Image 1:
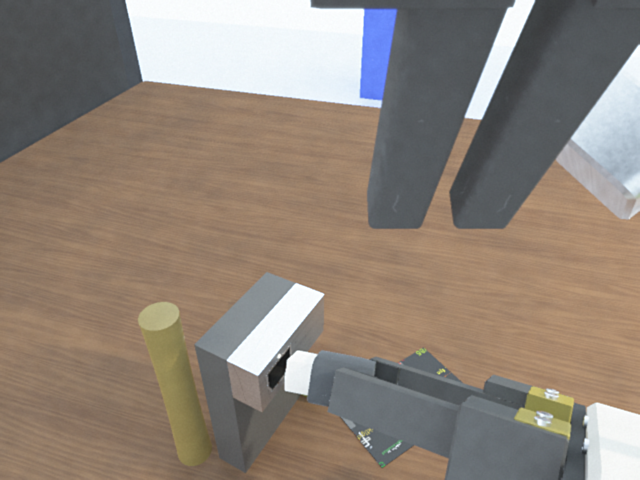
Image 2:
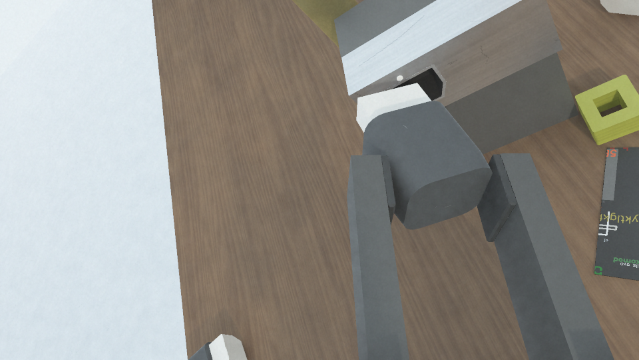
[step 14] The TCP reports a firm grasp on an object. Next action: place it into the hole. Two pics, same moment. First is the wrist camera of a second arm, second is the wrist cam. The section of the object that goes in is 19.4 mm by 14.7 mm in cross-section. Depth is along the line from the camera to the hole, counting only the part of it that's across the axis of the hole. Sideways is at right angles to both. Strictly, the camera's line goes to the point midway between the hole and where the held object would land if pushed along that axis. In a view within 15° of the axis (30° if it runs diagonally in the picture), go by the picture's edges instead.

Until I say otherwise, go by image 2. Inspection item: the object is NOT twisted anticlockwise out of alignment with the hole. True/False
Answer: True
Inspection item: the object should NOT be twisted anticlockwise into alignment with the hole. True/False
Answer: False
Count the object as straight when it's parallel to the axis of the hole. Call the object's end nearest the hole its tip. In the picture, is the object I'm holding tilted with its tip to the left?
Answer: Yes
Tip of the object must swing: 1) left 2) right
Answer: 2
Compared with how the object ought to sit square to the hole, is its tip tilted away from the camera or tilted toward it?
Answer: Away from the camera
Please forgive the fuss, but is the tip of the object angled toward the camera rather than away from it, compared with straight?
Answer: No
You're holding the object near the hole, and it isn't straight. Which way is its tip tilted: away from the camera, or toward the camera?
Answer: away
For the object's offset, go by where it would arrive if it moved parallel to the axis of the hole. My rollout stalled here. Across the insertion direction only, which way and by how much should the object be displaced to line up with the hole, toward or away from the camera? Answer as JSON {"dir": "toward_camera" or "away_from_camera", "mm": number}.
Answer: {"dir": "away_from_camera", "mm": 10.3}
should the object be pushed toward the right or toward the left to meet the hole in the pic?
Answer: toward the right
